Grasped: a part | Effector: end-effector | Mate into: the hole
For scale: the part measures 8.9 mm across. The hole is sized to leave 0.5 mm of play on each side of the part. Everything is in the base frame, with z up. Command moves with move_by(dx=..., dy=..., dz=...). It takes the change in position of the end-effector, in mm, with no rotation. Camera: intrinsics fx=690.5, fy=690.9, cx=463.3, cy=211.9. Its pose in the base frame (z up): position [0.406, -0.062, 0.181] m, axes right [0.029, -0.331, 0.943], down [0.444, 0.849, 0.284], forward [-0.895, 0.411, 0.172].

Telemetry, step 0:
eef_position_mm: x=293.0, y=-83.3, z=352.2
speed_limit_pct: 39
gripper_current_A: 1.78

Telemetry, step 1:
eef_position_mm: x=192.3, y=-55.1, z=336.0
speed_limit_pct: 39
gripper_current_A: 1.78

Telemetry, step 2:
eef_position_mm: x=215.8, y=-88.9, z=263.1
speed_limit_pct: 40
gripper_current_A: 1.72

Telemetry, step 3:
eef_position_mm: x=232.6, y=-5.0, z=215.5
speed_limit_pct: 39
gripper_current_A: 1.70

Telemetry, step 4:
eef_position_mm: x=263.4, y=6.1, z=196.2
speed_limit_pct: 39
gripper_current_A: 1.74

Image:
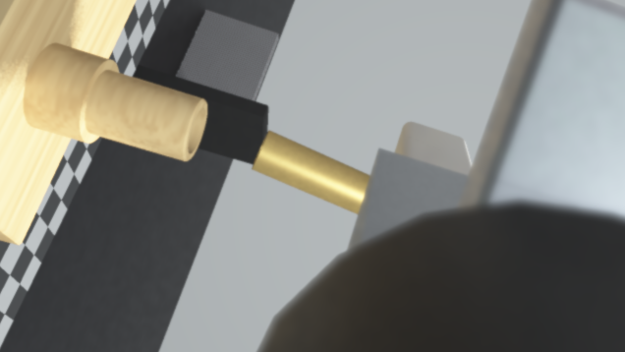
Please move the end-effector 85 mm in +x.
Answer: move_by(dx=85.0, dy=0.0, dz=0.0)
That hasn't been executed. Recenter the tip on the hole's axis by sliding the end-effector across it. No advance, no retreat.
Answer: move_by(dx=-0.3, dy=0.2, dz=0.0)
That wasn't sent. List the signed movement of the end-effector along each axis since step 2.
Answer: x=47.6, y=95.0, z=-66.9
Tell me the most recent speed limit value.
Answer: 39%
